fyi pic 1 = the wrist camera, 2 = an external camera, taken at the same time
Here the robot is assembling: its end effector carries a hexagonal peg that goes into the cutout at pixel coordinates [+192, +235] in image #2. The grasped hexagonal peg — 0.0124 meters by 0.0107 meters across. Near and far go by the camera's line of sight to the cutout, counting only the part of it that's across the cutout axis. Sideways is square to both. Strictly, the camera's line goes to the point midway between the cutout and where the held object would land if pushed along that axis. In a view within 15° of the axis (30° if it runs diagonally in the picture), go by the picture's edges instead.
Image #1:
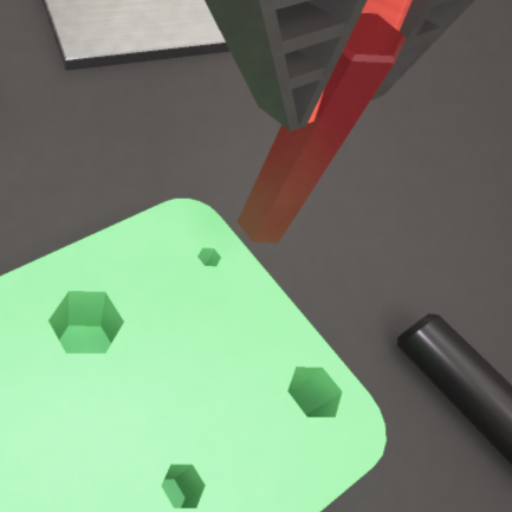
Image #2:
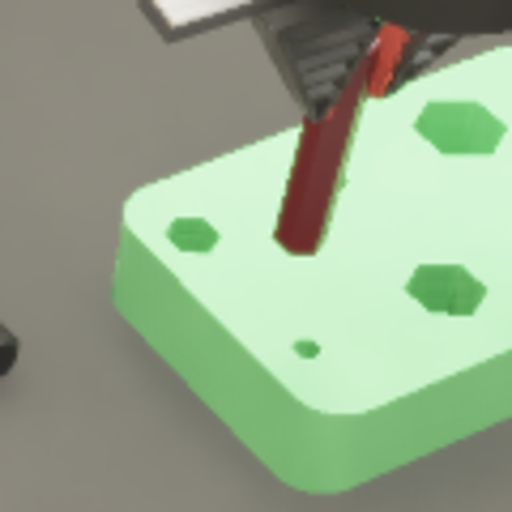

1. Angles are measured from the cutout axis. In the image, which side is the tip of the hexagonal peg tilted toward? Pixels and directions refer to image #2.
Left
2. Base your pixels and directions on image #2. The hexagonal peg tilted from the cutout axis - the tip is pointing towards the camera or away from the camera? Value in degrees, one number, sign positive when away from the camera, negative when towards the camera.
-4.7
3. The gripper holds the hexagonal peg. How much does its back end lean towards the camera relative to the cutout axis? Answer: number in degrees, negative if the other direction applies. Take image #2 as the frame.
-4.7
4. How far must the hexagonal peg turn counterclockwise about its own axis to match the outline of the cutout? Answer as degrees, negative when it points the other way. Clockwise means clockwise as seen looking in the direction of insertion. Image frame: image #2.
2.7
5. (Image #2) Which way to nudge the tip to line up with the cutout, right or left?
left
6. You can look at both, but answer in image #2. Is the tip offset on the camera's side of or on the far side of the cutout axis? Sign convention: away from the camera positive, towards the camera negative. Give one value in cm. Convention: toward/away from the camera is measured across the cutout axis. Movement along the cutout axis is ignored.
-2.67
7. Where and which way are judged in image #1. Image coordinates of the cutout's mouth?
[315, 391]
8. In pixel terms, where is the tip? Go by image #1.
[261, 224]
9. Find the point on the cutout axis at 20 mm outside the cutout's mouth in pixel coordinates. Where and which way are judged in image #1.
[351, 365]
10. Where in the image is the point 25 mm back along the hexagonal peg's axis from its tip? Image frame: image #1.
[296, 161]
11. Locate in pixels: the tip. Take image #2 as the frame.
[297, 243]
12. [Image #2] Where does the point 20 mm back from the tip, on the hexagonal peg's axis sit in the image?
[317, 172]
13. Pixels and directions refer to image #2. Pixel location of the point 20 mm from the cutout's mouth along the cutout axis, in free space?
[204, 173]
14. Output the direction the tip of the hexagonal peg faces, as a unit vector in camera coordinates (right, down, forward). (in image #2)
[-0.03, 0.72, 0.70]
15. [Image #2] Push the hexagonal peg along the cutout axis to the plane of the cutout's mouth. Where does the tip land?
[277, 328]
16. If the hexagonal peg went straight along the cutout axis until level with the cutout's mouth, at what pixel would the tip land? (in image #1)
[231, 277]
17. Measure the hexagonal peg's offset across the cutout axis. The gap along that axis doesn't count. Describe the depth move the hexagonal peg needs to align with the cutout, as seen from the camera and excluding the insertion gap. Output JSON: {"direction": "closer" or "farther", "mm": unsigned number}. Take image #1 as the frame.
{"direction": "closer", "mm": 10.4}
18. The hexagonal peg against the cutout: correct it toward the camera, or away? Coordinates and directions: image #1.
toward the camera
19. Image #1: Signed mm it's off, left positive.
34.4 mm
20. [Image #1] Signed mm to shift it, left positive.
-34.4 mm
